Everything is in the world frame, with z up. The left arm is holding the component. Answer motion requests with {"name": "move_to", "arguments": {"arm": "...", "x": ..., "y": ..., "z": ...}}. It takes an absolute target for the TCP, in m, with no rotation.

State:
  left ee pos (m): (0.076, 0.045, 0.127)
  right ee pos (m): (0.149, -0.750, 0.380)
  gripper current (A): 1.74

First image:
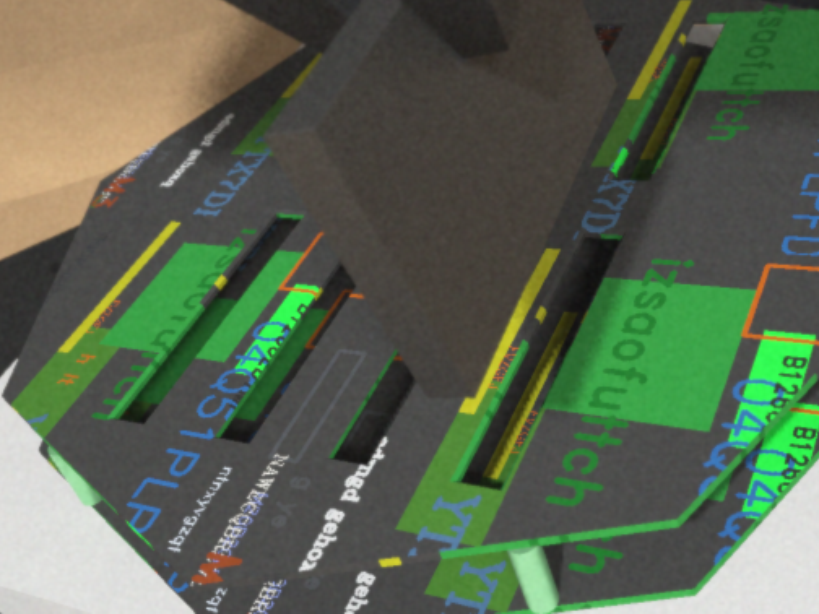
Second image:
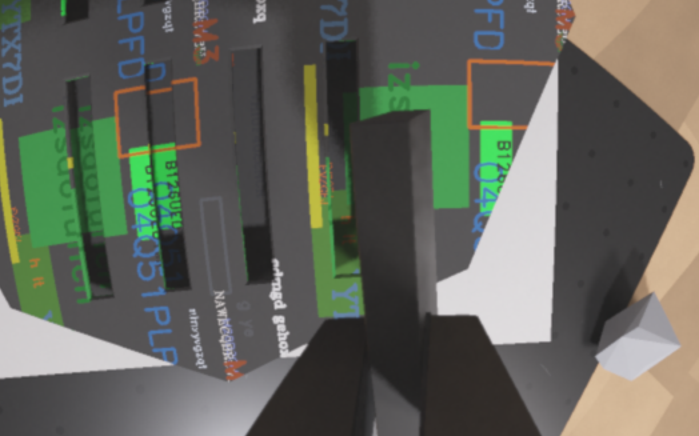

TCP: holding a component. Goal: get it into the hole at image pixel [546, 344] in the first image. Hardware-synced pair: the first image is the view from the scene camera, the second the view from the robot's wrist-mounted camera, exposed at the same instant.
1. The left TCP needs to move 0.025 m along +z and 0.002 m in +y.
{"name": "move_to", "arguments": {"arm": "left", "x": 0.076, "y": 0.047, "z": 0.152}}
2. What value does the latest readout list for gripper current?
1.74 A
